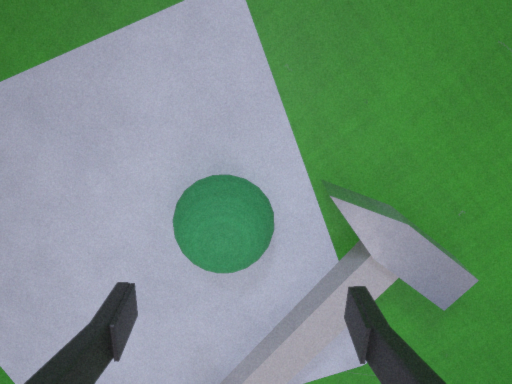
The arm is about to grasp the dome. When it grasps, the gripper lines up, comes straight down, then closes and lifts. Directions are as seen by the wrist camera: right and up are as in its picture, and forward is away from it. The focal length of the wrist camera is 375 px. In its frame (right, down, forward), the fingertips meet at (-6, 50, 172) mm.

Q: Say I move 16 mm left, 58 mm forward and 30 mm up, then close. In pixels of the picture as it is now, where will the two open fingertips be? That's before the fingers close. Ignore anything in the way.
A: (141, 222) and (297, 225)

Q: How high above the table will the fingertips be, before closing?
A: 3 mm

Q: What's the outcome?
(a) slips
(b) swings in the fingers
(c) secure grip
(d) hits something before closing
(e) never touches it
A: c
